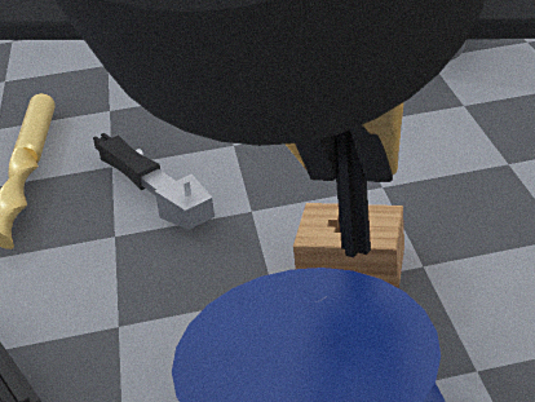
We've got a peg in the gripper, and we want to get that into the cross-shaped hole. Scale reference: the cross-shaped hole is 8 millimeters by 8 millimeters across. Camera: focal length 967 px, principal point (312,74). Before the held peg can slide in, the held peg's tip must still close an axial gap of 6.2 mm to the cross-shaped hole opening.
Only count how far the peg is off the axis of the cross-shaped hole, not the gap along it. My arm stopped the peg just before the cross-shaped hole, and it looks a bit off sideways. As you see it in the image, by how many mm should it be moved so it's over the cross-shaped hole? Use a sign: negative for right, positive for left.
+3 mm
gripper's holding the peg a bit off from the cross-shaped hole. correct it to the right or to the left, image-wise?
to the left
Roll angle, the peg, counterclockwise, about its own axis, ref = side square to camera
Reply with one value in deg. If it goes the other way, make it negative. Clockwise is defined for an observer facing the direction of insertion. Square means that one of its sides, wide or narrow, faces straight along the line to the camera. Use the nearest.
-29
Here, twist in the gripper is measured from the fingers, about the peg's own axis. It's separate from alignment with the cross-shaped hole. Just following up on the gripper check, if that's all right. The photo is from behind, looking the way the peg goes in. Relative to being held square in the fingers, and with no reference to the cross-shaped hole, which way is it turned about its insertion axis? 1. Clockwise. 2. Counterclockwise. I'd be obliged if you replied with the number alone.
1
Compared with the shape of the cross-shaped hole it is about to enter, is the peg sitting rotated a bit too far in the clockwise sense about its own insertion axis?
Yes
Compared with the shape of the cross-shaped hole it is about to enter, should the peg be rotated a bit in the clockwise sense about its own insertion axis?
No
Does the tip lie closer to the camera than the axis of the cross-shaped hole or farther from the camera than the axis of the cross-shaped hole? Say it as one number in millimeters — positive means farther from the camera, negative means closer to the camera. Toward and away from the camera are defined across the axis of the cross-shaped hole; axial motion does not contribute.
-20
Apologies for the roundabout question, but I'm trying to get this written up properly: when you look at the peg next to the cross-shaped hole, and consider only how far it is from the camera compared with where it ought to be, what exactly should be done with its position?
Move it farther from the camera
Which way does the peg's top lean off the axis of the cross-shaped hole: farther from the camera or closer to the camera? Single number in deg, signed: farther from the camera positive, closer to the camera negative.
2
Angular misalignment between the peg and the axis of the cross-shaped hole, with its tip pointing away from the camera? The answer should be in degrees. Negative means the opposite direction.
-2
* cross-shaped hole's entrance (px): (342,223)
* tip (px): (356,249)
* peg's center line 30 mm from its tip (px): (348,142)
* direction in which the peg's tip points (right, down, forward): [0.08, 0.91, 0.40]
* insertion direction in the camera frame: [0.08, 0.89, 0.44]
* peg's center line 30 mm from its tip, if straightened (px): (348,145)
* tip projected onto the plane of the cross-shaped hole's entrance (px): (357,270)
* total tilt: 2°
